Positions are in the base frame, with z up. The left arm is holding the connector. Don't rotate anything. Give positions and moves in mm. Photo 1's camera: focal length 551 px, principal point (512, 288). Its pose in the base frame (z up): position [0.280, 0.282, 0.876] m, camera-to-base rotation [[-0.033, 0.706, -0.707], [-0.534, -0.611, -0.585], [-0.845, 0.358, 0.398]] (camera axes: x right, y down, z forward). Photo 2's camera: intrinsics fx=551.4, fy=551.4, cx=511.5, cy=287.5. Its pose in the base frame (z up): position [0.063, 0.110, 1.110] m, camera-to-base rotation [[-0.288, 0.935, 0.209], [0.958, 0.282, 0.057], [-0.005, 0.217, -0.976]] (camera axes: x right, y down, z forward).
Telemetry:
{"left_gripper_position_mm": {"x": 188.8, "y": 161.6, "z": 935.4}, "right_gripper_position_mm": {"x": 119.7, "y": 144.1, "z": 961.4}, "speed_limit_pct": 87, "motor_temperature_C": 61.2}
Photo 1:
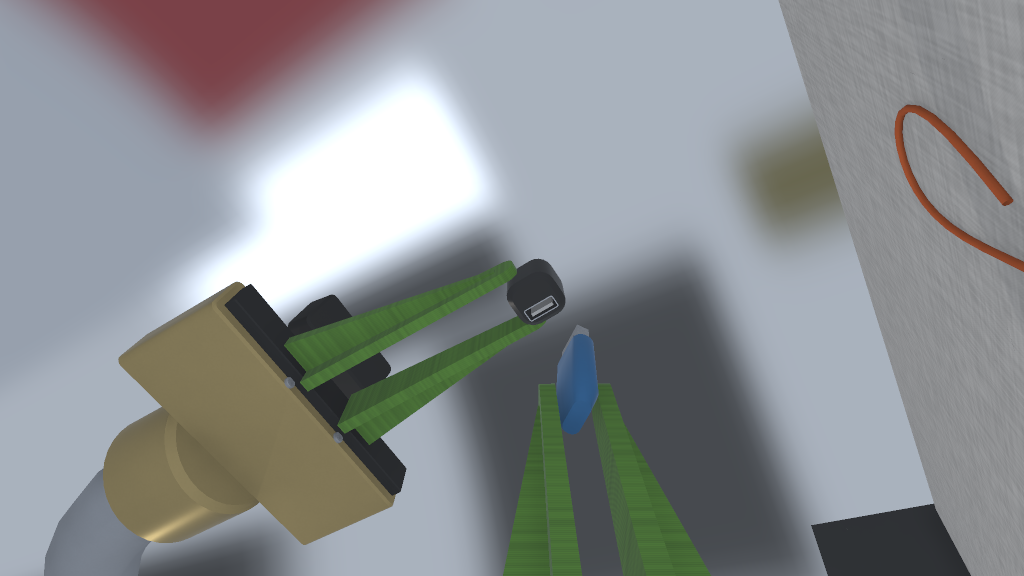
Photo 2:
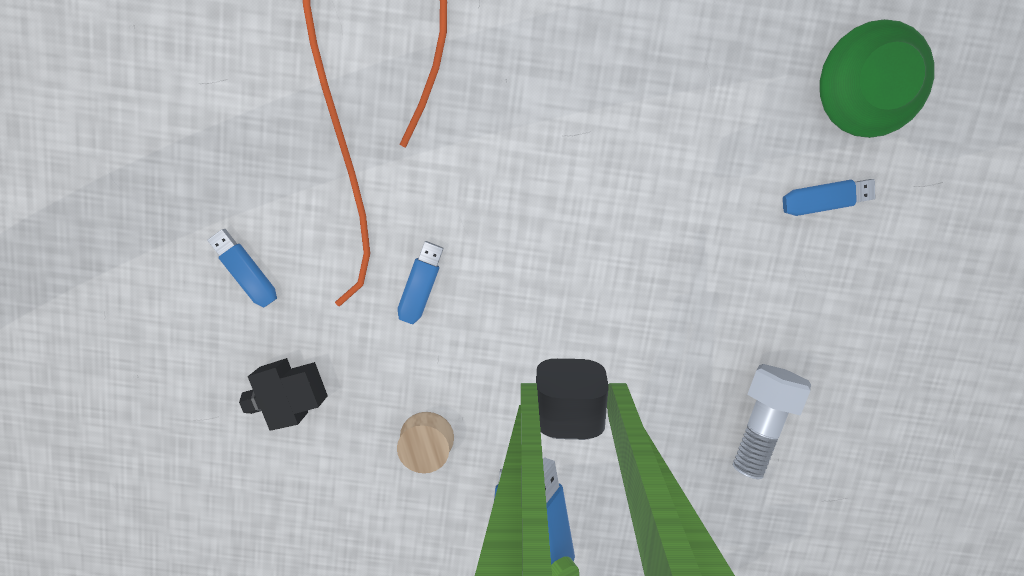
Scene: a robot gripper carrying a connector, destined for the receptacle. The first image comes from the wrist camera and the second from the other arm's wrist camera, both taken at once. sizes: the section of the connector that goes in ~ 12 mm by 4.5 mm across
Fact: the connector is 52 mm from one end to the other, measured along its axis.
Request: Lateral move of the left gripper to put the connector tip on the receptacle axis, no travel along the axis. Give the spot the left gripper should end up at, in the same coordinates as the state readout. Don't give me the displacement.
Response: {"x": 189.6, "y": 166.1, "z": 944.8}
